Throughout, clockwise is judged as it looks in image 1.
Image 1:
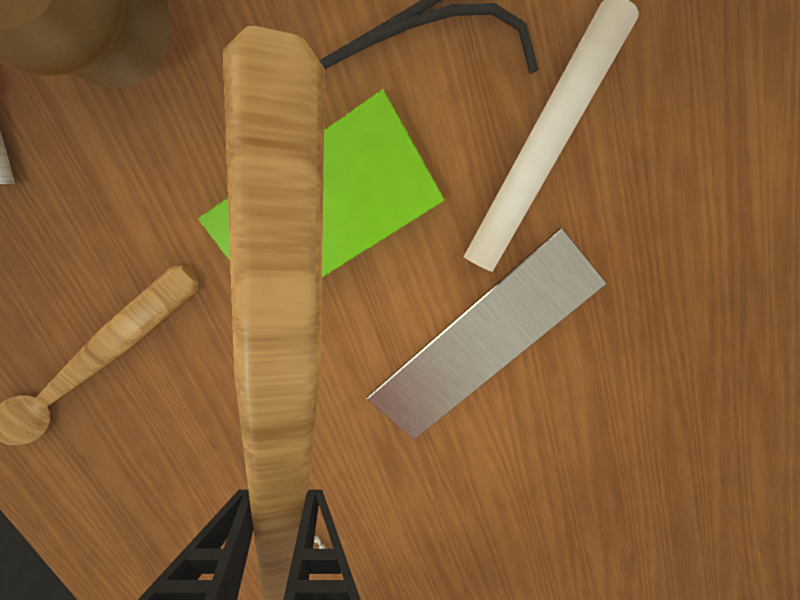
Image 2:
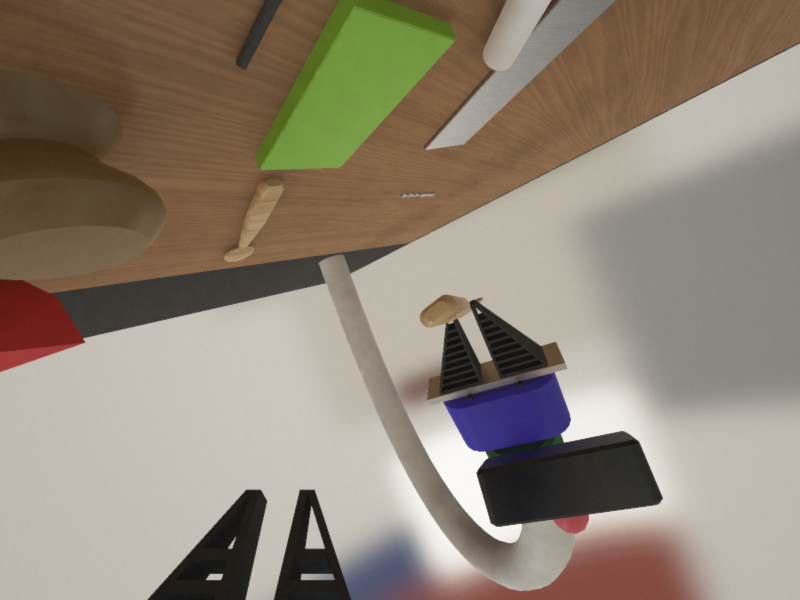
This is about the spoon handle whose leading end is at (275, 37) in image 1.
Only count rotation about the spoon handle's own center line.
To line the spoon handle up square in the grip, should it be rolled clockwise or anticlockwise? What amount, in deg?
anticlockwise, 18 deg
